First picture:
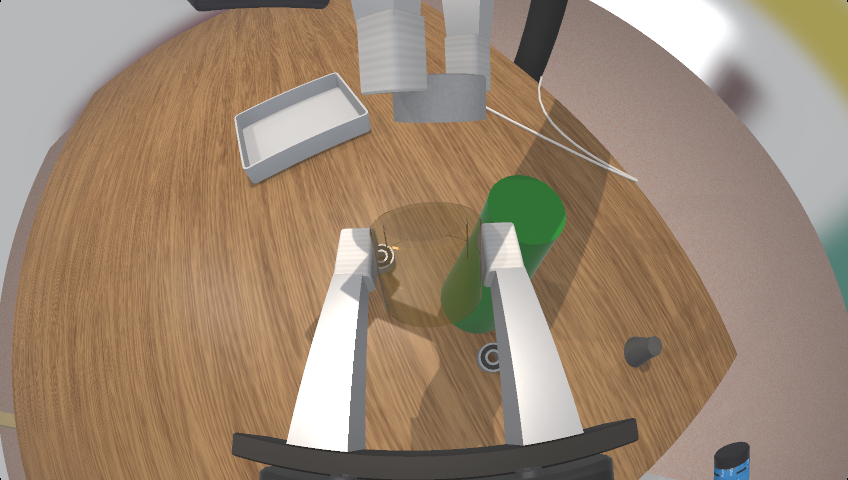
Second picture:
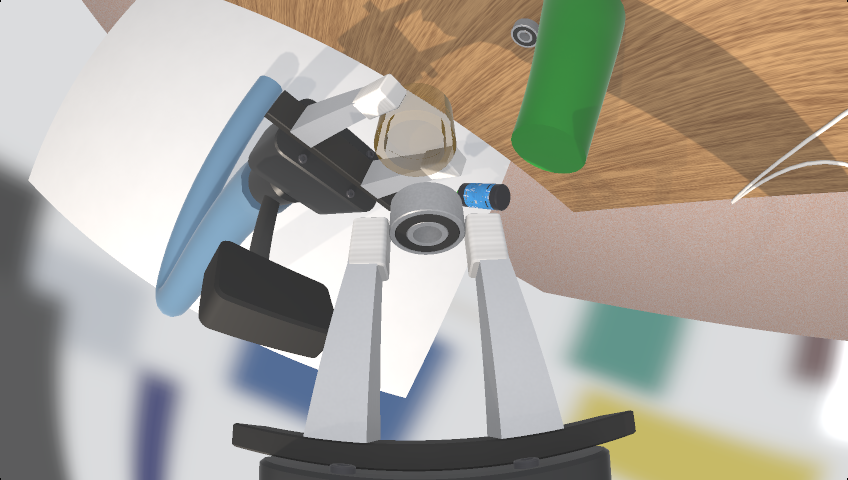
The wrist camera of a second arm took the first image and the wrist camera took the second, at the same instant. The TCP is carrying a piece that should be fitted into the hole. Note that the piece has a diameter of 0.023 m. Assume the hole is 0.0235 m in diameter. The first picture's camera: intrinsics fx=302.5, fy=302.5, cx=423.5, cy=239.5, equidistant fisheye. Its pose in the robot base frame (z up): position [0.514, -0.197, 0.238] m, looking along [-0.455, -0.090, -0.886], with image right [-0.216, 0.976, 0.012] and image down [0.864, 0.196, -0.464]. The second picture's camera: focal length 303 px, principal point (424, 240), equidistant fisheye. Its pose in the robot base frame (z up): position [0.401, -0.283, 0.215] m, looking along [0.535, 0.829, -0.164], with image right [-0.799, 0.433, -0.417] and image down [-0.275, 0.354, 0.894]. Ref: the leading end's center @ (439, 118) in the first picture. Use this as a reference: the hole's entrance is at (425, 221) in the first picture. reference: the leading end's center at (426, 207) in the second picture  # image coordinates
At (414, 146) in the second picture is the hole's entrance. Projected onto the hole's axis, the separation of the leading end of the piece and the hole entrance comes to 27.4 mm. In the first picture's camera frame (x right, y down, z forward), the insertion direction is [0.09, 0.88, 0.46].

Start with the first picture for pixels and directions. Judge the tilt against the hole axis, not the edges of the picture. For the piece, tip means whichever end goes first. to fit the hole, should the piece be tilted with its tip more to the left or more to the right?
right

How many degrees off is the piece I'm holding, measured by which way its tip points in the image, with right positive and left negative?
-3°

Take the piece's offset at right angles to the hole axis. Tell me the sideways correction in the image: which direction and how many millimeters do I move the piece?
Left, 6.3 mm

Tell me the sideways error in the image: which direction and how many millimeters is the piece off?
Right, 6.3 mm
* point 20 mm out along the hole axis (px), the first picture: (417, 149)
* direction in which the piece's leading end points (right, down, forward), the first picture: [0.04, 0.89, 0.46]
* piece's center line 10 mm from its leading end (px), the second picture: (427, 232)
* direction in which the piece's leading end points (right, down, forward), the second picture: [-0.02, -0.82, 0.57]
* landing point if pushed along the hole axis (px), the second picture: (426, 156)
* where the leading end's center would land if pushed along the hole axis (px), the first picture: (447, 218)
